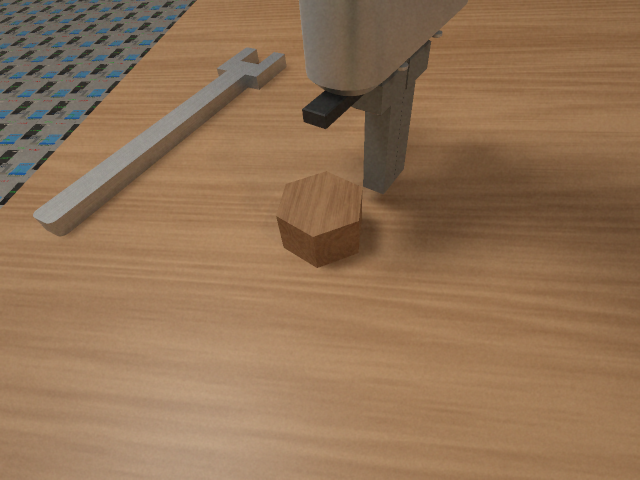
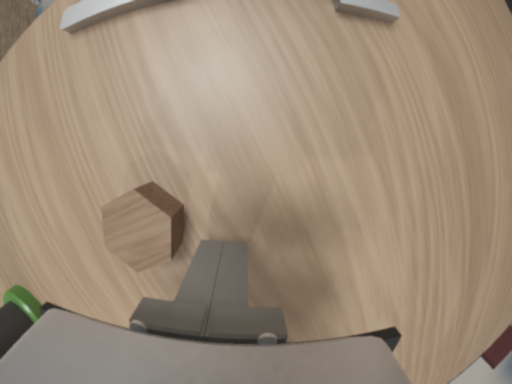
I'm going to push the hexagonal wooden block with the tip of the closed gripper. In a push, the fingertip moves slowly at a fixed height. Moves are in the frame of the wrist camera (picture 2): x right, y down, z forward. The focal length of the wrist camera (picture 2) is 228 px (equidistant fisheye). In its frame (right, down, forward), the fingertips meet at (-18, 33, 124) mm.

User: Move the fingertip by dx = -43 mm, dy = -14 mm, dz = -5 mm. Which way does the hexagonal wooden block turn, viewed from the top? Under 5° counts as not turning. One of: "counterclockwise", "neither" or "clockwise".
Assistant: neither

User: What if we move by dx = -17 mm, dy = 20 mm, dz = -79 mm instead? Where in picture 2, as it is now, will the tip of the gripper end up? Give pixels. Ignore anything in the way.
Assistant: (135, 374)

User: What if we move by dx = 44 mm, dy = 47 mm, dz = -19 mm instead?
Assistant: (302, 338)

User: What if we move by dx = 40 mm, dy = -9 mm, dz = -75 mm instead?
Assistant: (346, 291)

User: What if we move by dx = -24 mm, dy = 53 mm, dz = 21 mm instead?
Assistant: (197, 312)

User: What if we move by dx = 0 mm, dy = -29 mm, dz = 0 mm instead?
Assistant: (223, 199)
